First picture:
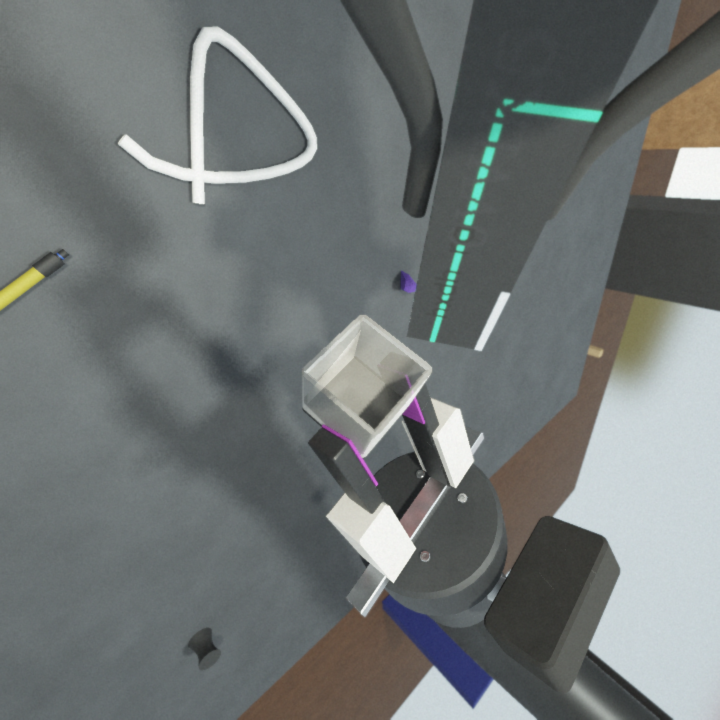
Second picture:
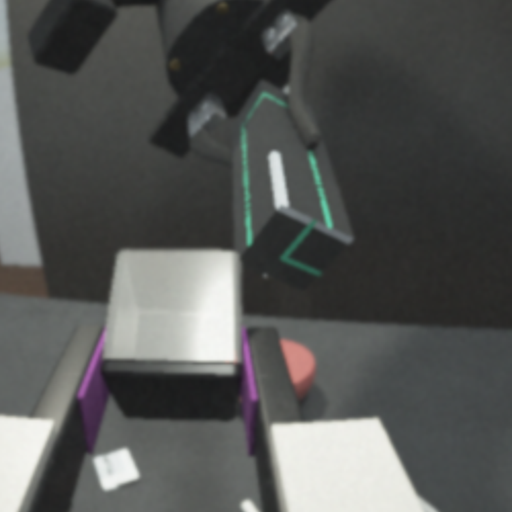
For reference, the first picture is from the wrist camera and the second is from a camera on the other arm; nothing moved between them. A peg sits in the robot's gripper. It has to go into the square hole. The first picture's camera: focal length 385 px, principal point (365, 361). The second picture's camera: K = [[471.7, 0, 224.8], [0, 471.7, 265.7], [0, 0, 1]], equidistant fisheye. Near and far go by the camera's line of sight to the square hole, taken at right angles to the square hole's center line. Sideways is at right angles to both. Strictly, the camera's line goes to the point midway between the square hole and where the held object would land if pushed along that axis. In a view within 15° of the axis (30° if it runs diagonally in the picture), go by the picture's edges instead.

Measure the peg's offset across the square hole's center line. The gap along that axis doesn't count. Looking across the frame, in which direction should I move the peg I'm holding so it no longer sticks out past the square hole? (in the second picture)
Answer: To the left.

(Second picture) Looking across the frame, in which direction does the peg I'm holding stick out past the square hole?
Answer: To the right.

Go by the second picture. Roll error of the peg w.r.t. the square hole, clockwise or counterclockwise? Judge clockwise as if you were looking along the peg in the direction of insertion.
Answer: Counterclockwise

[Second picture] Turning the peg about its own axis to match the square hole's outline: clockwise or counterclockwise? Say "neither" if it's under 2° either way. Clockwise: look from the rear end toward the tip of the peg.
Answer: Clockwise

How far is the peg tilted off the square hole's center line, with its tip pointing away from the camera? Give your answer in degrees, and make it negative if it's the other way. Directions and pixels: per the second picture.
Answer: -9

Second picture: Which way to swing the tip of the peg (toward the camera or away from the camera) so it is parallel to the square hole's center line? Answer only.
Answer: Away

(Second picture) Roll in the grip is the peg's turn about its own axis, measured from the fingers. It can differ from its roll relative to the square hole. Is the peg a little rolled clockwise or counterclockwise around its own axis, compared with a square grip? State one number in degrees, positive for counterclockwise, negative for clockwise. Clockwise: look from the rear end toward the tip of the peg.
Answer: -11

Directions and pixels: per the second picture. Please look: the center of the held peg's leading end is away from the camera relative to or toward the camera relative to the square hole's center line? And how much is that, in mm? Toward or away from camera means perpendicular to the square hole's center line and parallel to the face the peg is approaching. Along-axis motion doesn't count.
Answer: 6 mm toward
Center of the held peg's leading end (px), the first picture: (447, 315)
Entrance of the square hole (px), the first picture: (368, 370)
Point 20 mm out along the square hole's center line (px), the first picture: (379, 338)
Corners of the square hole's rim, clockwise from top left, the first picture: (307, 371), (363, 319), (426, 369), (374, 428)
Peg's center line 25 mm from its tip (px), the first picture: (466, 257)
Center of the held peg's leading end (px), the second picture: (293, 251)
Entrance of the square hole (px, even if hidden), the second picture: (181, 286)
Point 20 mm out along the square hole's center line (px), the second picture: (185, 230)
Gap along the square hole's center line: 7 mm
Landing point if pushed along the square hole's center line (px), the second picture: (296, 271)
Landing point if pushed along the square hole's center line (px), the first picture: (440, 326)

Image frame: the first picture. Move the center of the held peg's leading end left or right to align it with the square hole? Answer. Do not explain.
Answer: Left
